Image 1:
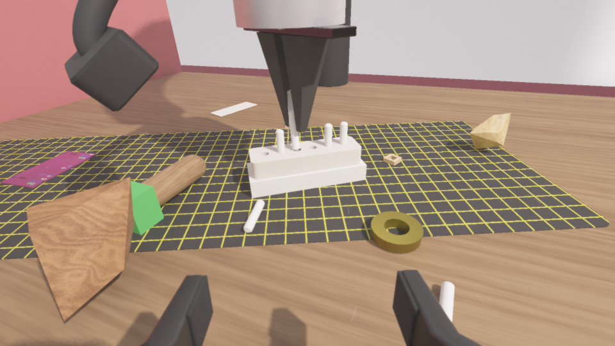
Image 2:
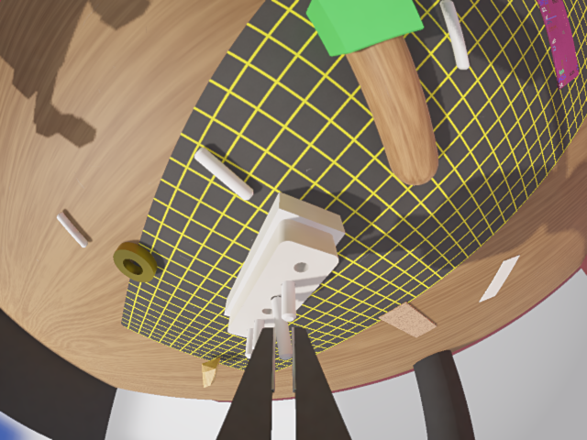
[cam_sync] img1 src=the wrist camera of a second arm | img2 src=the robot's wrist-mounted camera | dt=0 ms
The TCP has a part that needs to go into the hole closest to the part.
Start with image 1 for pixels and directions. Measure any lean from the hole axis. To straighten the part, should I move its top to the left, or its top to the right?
Top to the right
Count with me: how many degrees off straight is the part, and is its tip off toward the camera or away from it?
8 degrees, toward the camera.
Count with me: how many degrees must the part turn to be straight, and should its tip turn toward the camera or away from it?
8 degrees, away from the camera.
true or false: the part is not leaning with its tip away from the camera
true
